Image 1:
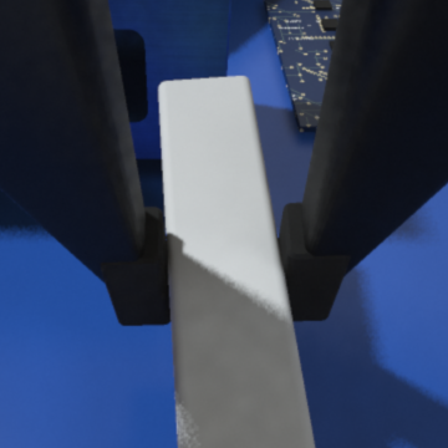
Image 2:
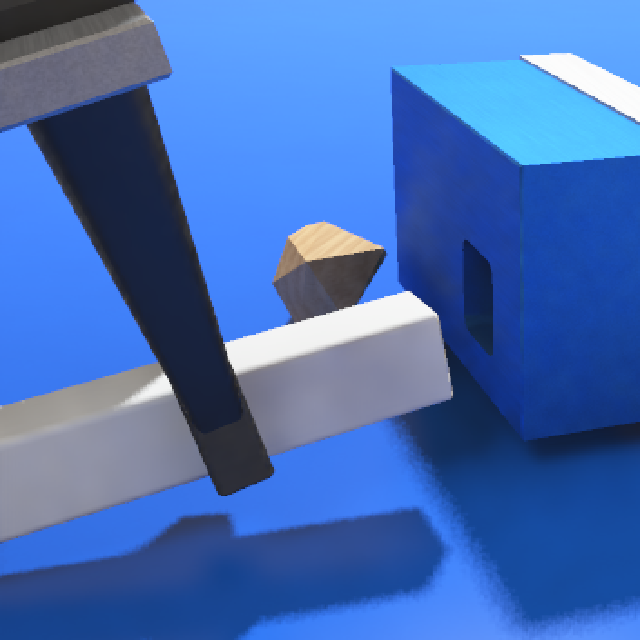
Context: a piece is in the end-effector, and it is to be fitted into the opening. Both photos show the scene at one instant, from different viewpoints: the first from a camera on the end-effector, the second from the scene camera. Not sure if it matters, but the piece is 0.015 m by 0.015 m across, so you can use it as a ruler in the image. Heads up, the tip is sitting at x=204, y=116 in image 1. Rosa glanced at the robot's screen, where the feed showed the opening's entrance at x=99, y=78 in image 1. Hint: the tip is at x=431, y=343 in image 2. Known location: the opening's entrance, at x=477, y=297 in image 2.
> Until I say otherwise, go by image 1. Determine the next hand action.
Swing the piece's back end 5° to the left and 8° nearer to the camera, pivoting on its tip. Turn it 3° clockwise, as seen from its back end. Move the piece 19.2 mm to the left and 3.1 mm further from the camera. Then push it straight in.
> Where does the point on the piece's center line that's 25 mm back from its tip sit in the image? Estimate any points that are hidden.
x=217, y=226
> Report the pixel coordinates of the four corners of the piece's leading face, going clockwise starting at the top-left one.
x=160, y=82, x=247, y=76, x=244, y=146, x=166, y=152
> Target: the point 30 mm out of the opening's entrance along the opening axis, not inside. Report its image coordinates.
x=80, y=173
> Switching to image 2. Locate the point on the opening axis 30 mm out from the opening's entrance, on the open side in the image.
x=307, y=318
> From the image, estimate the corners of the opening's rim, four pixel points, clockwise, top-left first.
x=462, y=235, x=492, y=265, x=493, y=361, x=464, y=326
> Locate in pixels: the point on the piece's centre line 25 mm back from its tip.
x=279, y=389
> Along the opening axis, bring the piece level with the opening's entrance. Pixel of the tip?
x=512, y=332
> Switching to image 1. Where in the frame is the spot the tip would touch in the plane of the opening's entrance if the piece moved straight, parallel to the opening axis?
x=203, y=76
